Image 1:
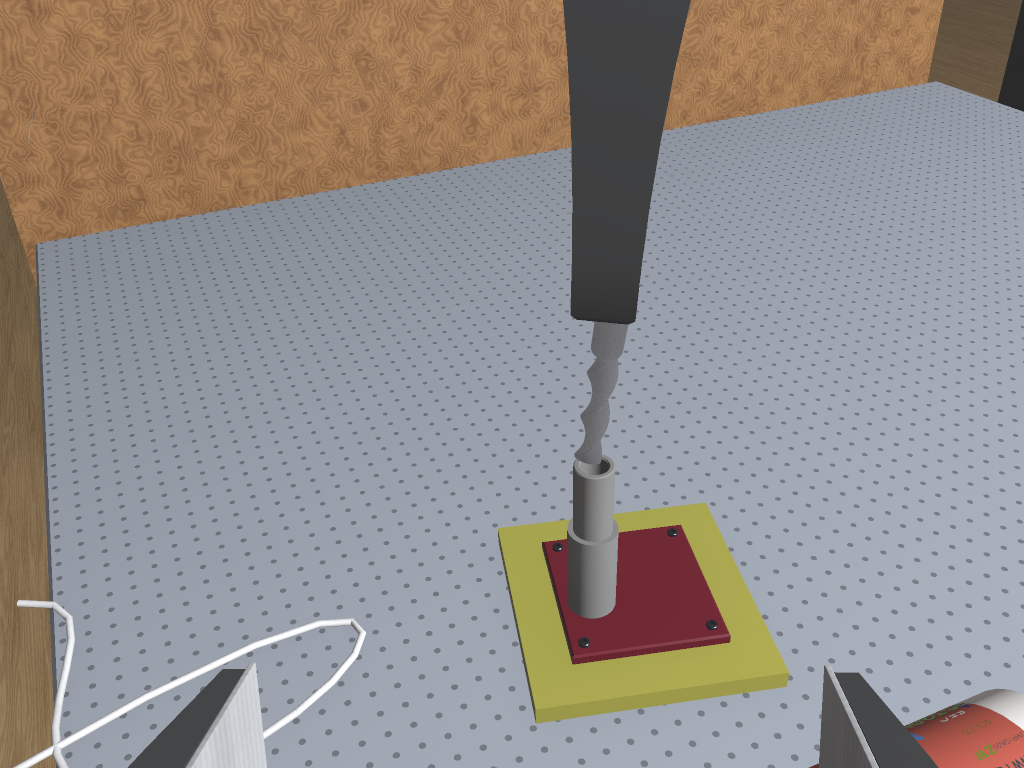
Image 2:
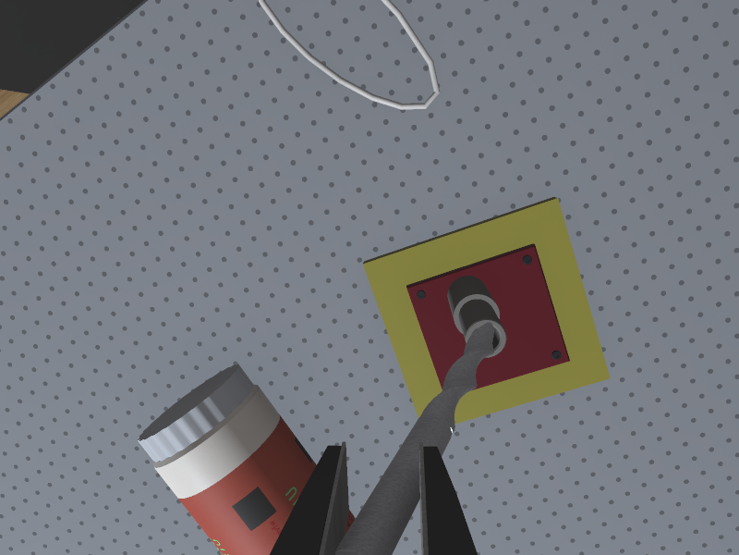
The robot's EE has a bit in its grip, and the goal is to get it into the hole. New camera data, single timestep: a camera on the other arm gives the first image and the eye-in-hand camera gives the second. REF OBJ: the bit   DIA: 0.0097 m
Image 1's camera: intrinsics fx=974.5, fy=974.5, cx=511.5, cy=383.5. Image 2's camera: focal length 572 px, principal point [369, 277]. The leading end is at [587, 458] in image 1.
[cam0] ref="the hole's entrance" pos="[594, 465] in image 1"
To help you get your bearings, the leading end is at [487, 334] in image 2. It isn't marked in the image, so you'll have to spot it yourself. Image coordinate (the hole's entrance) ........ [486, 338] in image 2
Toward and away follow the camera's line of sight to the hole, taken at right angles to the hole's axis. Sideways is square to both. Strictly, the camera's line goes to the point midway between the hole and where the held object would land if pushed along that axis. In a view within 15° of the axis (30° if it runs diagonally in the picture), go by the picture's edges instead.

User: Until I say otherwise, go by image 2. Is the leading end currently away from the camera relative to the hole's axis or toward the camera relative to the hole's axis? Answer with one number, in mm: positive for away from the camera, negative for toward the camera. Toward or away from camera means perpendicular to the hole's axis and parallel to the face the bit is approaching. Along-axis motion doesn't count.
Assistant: -2.2

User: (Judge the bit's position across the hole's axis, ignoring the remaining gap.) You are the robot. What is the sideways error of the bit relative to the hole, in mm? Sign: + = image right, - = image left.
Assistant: +1.1 mm

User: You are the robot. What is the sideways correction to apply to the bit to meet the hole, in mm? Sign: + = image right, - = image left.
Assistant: -1.1 mm

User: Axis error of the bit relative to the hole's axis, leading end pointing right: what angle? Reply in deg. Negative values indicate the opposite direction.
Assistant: 21

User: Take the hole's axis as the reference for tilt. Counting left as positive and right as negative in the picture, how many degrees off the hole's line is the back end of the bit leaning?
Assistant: 21°
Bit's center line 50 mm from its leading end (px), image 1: [602, 373]
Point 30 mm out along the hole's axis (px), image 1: [595, 393]
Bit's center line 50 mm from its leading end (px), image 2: [447, 405]
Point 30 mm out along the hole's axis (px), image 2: [499, 369]
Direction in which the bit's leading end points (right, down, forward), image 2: [0.40, -0.31, 0.86]
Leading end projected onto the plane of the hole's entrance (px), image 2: [486, 332]
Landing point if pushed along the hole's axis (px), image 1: [587, 464]

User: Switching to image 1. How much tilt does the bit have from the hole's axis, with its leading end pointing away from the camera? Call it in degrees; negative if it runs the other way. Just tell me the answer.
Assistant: 21

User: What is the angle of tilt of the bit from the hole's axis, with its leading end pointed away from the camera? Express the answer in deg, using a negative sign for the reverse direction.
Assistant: 21

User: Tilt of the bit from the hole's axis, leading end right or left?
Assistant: Left

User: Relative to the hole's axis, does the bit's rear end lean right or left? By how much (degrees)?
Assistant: Right, 5°
